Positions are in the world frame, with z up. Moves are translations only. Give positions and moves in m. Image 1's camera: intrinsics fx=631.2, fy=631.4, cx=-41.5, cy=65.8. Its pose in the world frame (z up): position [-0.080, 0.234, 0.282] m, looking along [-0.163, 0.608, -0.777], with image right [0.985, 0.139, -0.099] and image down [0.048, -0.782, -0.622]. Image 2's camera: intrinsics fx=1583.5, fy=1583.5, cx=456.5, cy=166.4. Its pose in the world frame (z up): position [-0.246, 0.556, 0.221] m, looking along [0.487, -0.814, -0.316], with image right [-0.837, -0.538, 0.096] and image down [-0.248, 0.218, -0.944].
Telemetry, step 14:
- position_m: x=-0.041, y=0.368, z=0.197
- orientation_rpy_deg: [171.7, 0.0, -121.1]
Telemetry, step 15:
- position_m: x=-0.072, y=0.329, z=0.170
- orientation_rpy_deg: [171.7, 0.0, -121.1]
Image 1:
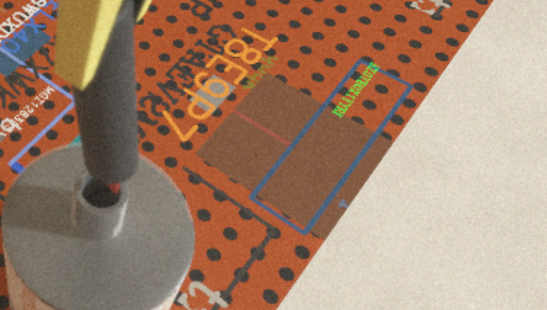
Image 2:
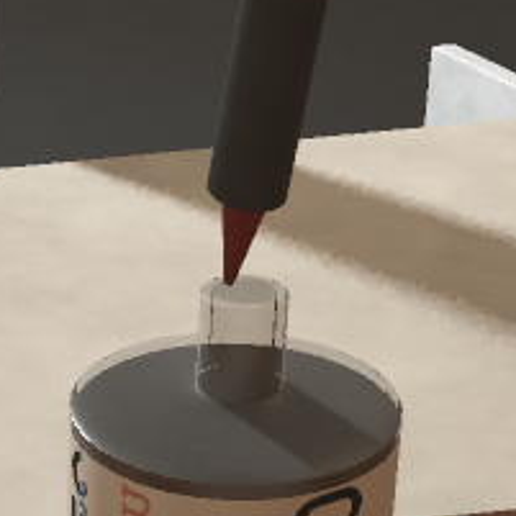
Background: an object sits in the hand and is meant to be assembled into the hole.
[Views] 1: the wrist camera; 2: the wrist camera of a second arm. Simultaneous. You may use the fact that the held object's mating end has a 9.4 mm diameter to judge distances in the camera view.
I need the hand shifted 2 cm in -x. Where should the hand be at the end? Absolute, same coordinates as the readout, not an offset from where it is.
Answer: x=-0.092, y=0.329, z=0.170
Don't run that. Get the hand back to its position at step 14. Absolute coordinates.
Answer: x=-0.041, y=0.368, z=0.197
